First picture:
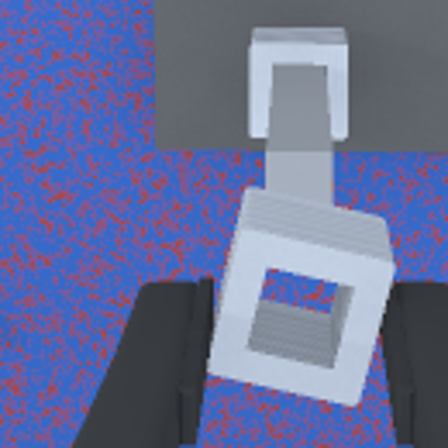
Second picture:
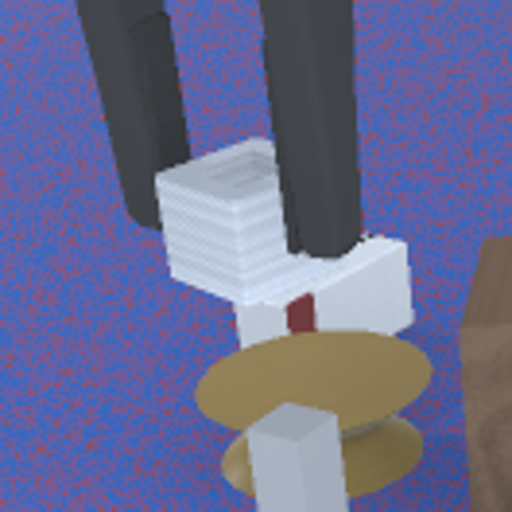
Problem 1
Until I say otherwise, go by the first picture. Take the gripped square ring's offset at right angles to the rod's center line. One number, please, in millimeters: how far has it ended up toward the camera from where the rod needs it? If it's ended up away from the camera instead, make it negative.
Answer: -2 mm
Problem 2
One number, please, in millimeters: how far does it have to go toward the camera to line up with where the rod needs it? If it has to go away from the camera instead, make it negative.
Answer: +2 mm
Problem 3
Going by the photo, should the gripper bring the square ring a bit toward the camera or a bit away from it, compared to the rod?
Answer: A bit toward the camera, 2 mm.
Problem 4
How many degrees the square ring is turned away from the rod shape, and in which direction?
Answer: 13° clockwise
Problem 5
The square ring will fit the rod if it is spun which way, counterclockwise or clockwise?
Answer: counterclockwise
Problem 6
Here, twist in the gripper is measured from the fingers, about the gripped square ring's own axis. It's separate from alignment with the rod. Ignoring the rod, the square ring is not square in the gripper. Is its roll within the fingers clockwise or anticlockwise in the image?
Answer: Clockwise
